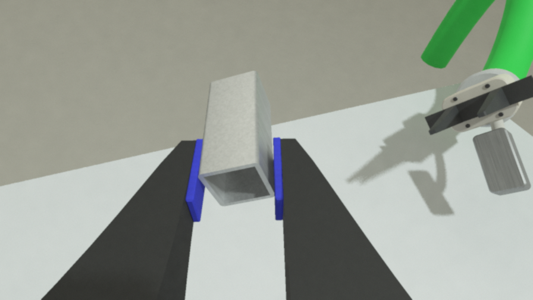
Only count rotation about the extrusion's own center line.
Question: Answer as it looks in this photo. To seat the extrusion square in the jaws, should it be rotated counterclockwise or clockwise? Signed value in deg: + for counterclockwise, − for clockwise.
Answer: -16
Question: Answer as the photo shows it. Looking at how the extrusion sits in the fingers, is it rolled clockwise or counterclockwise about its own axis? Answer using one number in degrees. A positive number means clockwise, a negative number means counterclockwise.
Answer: -16
